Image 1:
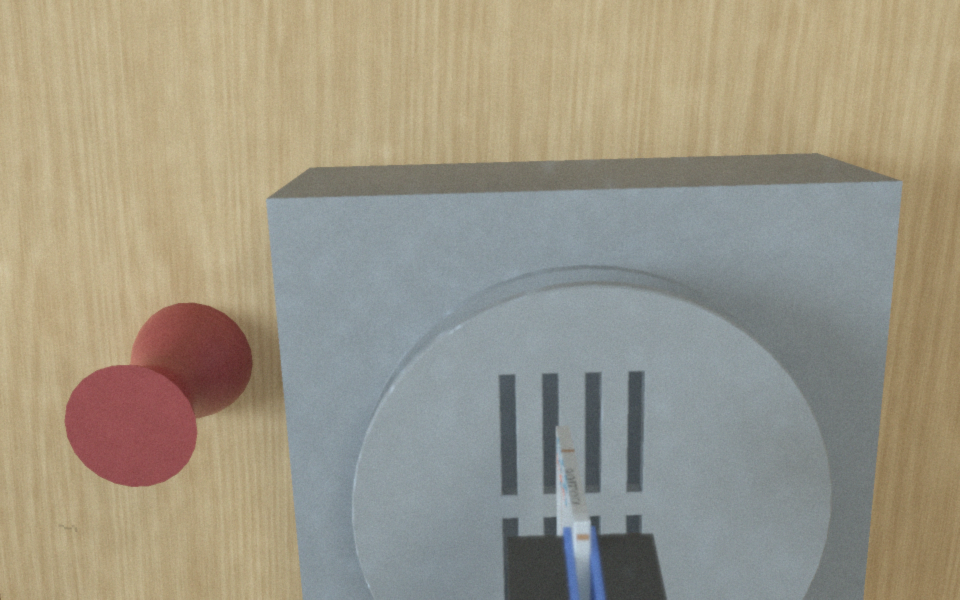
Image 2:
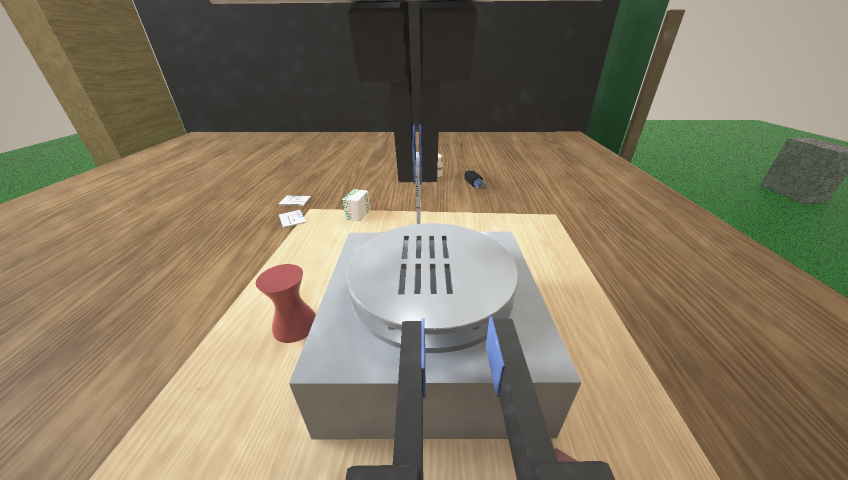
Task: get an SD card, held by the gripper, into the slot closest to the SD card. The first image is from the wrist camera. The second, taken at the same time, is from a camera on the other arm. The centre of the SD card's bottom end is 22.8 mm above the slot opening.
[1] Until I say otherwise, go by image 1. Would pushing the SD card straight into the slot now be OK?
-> Yes. It's lined up and straight, so slide it straight in.

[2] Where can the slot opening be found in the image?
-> [551, 435]

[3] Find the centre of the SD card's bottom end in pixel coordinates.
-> [562, 491]

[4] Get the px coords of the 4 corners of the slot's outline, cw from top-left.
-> [542, 374], [558, 373], [559, 494], [543, 494]

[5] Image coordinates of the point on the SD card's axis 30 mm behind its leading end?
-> [580, 594]

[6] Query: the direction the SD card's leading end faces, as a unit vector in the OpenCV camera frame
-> [0.00, -0.27, 0.96]

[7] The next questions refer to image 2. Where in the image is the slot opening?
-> [418, 246]

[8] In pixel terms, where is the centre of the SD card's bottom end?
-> [418, 213]

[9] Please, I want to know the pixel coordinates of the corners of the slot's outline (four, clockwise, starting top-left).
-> [416, 235], [421, 235], [421, 258], [415, 258]

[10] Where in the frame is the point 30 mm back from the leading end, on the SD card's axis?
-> [417, 162]

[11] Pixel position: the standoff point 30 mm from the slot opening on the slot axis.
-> [417, 202]

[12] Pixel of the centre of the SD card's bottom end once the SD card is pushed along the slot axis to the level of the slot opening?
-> [419, 246]

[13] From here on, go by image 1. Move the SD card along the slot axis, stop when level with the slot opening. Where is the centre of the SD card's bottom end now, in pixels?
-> [553, 435]
